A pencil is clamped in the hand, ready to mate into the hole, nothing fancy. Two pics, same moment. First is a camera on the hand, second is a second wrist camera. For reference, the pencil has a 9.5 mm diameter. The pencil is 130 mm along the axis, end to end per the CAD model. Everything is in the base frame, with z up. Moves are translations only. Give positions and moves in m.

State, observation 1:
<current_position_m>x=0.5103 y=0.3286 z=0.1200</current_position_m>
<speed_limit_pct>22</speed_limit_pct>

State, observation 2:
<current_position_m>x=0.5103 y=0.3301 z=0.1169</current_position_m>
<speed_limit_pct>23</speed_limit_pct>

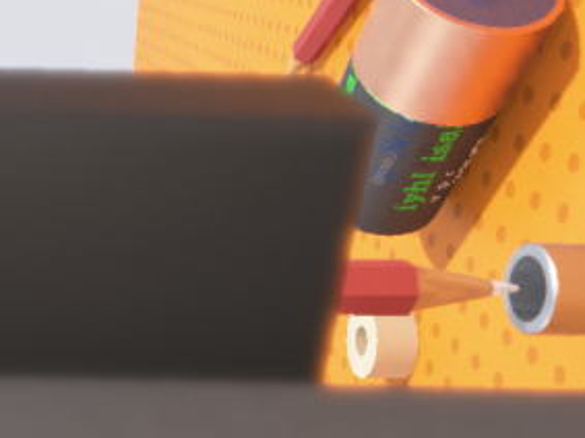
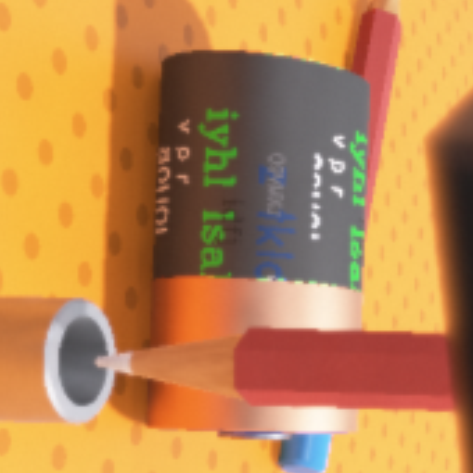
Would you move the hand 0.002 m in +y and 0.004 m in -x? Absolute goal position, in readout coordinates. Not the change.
x=0.5063 y=0.3321 z=0.1169
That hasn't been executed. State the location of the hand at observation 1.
x=0.5103 y=0.3286 z=0.1200
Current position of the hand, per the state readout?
x=0.5103 y=0.3301 z=0.1169
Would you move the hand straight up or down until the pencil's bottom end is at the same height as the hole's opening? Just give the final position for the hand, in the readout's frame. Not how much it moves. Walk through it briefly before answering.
Now at x=0.5103 y=0.3301 z=0.1169
Move by x=0.0000 y=0.0000 z=-0.0017
x: 0.5103 + 0.0000 = 0.5103
y: 0.3301 + 0.0000 = 0.3301
z: 0.1169 - 0.0017 = 0.1152
Final answer: x=0.5103 y=0.3301 z=0.1152
